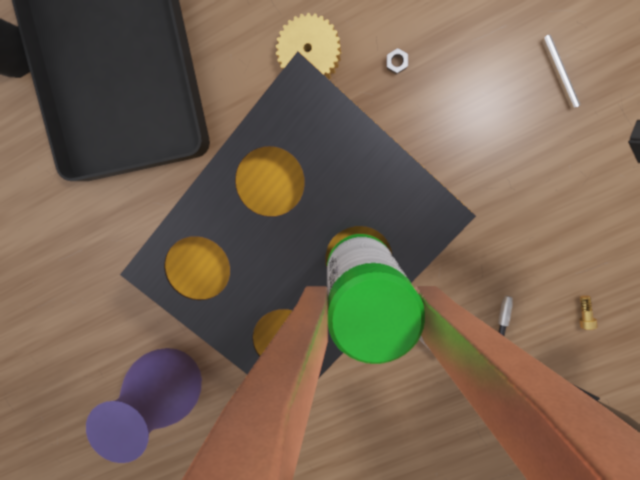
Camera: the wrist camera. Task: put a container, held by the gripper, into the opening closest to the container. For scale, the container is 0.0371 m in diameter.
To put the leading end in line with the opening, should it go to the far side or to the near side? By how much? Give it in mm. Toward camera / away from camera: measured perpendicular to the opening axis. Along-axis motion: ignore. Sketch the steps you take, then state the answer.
Leading end at (359, 264), opening at (358, 259)
Gap along the axis ≈ 7.1 mm
Pushed straight in, it lands at (358, 261)
Its miss has a component of 2.2 px to the far side
Scale that way ≈ 1.62 px/mm
Offset = 2.2 / 1.62 = 1.4 mm
Answer: 1.4 mm to the near side
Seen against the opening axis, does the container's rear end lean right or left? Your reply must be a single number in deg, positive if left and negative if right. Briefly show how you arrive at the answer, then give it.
Leading end at (359, 264)
50 mm back along its center line: (368, 293)
If it were straight, that would be at (368, 293)
The difference has a component of 0.2 px right
At about 2.22 px/mm, that's 0.2 / 2.22 = 0.1 mm
Its rear end leans asin(0.1 / 50) = 0° that way
Answer: 0
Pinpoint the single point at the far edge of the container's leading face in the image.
(367, 290)
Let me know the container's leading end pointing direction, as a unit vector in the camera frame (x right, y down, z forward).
[0.02, -0.20, 0.98]
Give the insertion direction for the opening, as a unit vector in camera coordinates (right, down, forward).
[0.02, -0.20, 0.98]
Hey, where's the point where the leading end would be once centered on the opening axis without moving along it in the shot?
(359, 262)
